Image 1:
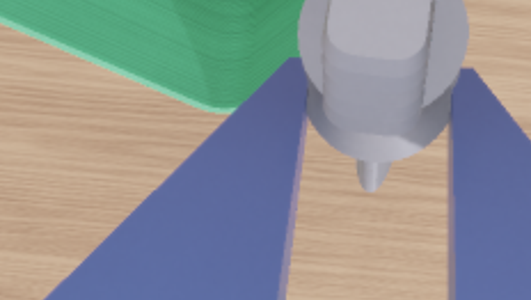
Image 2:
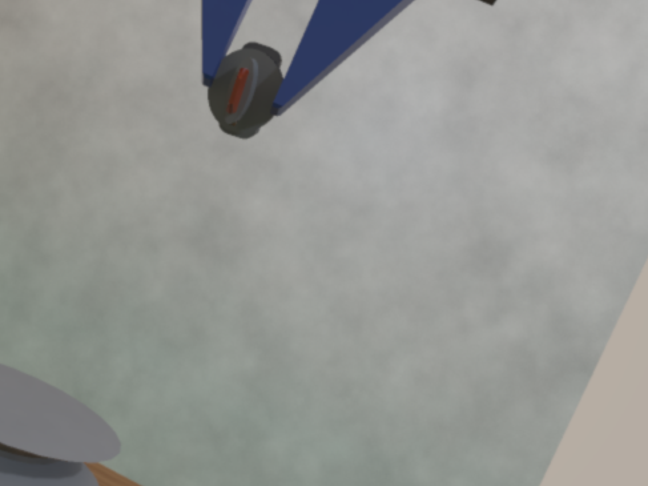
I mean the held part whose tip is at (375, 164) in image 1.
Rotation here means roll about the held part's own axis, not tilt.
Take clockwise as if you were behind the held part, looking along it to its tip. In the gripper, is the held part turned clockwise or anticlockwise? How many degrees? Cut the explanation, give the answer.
4 degrees clockwise

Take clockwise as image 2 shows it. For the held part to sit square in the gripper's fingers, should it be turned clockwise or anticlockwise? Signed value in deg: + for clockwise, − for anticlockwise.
4

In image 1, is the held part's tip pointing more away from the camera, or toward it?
Away
